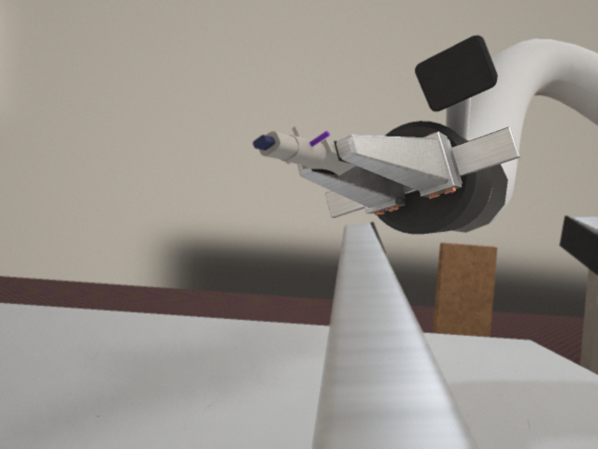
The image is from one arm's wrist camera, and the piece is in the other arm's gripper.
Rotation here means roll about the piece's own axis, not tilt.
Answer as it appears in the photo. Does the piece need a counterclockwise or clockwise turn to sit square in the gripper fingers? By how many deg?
10° clockwise

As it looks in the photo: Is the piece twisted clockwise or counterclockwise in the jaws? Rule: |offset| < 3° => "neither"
Counterclockwise

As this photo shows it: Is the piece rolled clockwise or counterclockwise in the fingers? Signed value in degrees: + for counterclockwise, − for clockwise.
10

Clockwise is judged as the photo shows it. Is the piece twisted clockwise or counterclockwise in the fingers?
Counterclockwise
